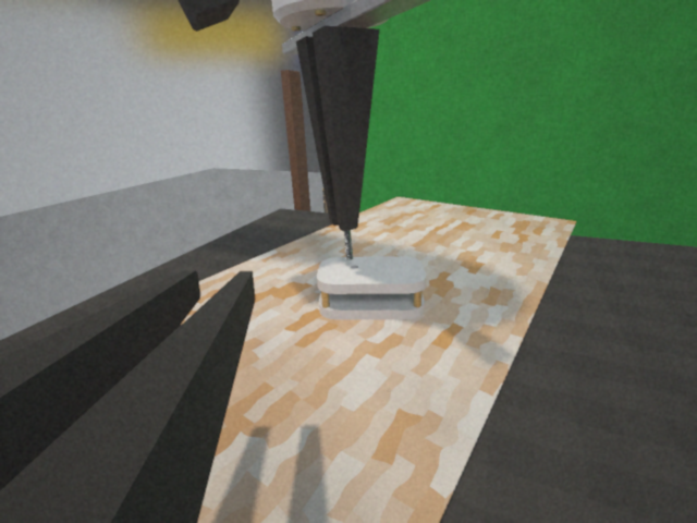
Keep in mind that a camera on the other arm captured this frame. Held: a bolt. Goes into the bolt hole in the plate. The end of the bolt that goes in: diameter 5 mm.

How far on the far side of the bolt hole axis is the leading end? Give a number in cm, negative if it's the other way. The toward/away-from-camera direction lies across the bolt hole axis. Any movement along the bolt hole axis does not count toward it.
-0.17
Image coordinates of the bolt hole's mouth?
(354, 267)
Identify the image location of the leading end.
(349, 259)
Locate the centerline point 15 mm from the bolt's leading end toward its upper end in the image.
(347, 237)
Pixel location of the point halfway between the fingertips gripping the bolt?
(343, 226)
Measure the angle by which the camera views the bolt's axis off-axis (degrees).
68 degrees
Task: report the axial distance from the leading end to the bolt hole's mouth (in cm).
0.65 cm
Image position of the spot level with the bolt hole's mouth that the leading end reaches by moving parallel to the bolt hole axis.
(350, 268)
